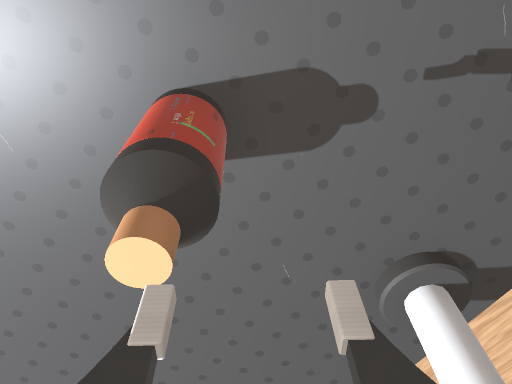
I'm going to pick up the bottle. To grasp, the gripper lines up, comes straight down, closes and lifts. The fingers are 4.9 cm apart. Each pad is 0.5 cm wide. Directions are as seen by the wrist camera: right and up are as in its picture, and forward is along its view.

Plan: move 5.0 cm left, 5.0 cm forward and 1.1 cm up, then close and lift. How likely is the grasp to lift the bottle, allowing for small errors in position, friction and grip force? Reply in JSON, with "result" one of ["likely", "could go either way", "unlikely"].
{"result": "likely"}

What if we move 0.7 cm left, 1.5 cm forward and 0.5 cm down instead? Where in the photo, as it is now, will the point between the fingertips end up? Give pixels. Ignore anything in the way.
(232, 293)

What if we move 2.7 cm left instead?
(167, 290)

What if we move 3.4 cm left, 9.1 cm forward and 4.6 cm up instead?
(192, 167)

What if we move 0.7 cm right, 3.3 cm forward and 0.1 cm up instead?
(268, 267)

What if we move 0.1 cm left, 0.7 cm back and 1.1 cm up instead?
(246, 262)

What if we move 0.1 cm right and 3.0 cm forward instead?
(253, 271)

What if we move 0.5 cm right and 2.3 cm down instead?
(264, 359)

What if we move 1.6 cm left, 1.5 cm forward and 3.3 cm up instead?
(207, 191)
